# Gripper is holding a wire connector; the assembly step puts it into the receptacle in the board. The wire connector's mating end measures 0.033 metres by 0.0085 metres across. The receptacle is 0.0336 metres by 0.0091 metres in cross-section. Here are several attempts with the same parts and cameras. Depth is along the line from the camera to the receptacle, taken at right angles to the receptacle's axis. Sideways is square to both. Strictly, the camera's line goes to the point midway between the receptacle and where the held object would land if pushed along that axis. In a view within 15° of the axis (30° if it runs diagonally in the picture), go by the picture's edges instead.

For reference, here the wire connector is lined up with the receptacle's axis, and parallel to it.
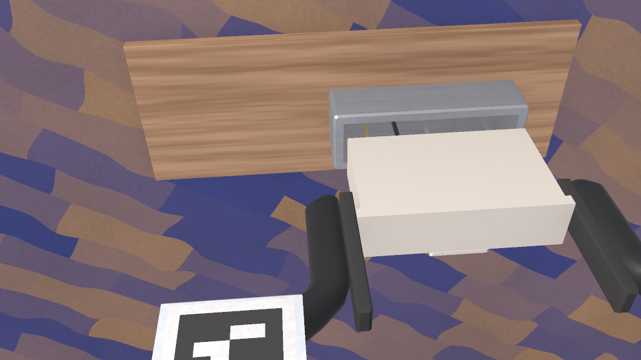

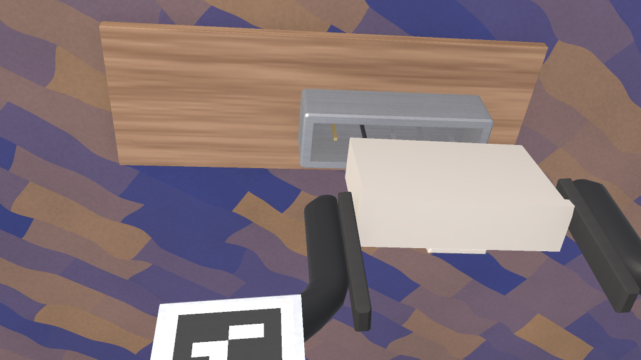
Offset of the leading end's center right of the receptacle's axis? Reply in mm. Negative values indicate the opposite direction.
+5.7

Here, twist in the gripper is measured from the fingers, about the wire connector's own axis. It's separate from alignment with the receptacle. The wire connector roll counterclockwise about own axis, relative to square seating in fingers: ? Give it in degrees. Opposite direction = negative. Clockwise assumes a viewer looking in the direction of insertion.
-7

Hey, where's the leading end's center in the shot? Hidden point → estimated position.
(432, 160)

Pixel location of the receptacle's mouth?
(396, 145)

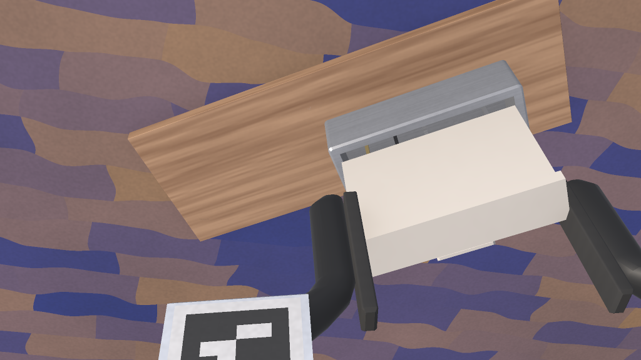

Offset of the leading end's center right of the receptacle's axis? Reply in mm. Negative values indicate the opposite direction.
-0.3

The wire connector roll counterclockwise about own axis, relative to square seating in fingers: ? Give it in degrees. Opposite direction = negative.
+19

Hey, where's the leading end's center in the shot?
(430, 150)

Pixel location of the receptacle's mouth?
(430, 144)

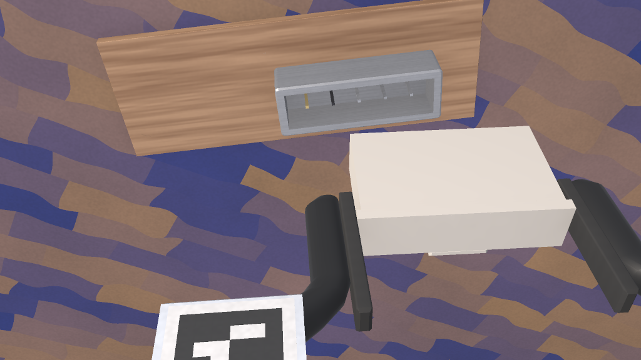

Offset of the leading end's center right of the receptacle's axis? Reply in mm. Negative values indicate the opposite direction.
+12.4

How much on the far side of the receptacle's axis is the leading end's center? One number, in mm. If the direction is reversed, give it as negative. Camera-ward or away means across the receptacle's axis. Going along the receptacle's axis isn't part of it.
-2.4

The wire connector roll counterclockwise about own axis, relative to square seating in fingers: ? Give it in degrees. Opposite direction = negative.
0

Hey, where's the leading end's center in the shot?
(436, 146)

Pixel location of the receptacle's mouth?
(360, 104)

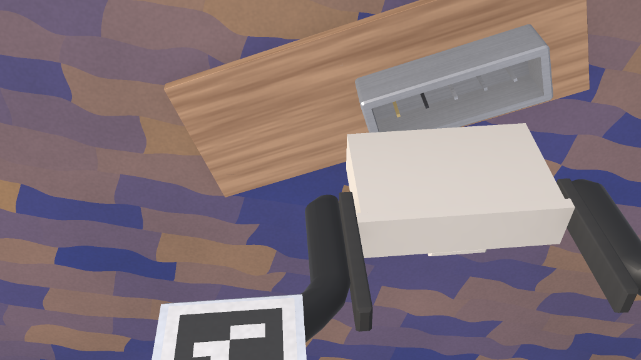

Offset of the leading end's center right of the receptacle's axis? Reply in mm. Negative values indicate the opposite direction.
-7.4

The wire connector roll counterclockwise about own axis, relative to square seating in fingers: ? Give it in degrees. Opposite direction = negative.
0

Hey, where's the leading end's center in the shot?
(433, 145)

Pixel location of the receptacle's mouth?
(458, 102)

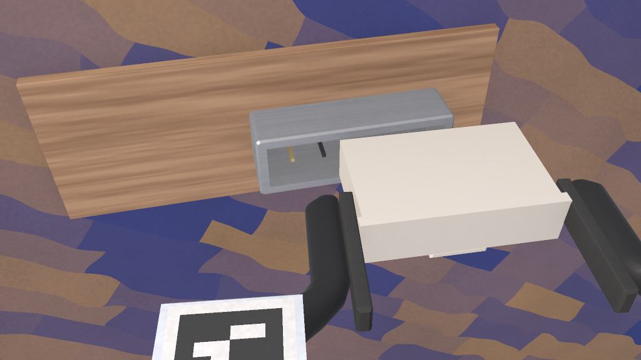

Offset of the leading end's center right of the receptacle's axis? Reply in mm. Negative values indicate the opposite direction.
+12.2

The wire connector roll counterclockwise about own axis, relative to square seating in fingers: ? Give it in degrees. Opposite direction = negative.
0

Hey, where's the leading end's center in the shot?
(425, 147)

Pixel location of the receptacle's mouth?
(357, 156)

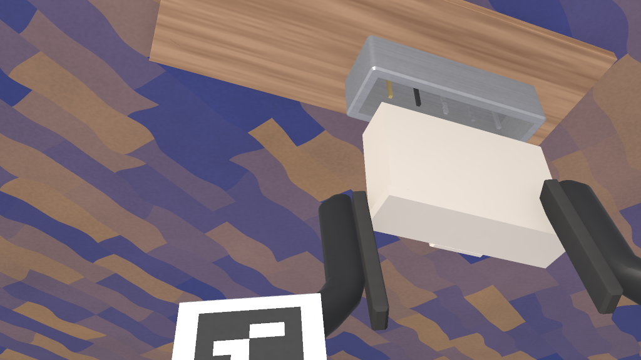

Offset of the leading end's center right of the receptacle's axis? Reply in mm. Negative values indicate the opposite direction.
+0.1

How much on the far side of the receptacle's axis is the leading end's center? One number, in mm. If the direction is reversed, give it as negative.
0.0

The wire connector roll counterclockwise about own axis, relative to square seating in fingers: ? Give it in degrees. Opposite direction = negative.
-21

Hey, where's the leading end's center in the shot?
(452, 139)

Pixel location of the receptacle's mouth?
(447, 118)

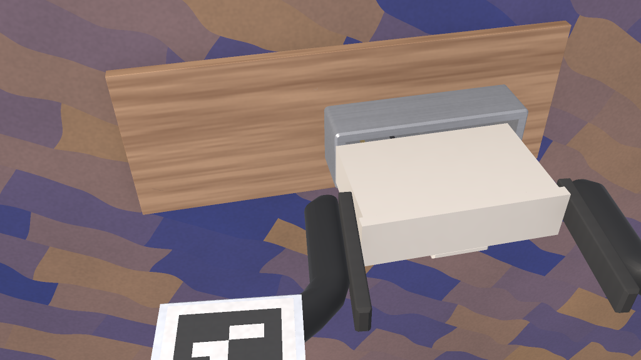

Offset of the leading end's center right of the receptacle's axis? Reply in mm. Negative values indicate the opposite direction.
-1.9

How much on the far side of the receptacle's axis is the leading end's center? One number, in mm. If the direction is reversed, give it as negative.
-1.1

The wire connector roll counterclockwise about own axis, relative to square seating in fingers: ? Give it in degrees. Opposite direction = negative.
0

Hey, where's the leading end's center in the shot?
(420, 152)

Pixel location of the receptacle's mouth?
(431, 150)
